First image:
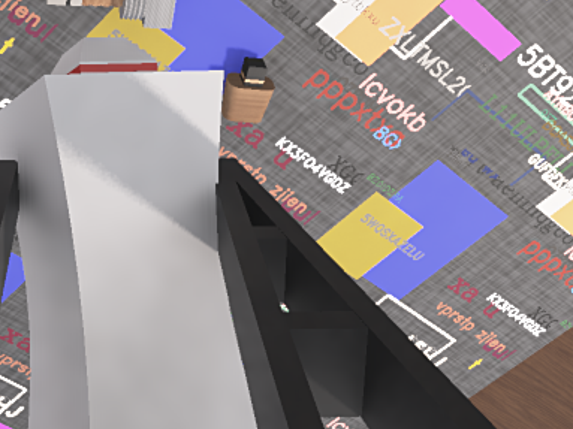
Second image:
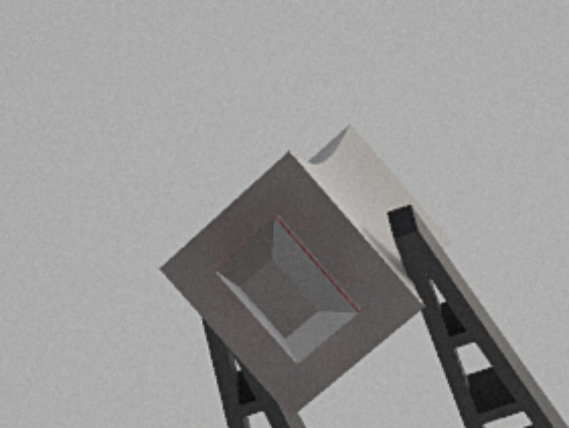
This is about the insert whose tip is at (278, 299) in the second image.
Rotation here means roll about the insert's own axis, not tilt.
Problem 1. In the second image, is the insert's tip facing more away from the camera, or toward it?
Toward
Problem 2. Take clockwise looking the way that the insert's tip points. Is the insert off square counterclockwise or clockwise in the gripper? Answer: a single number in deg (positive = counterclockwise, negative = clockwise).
-22
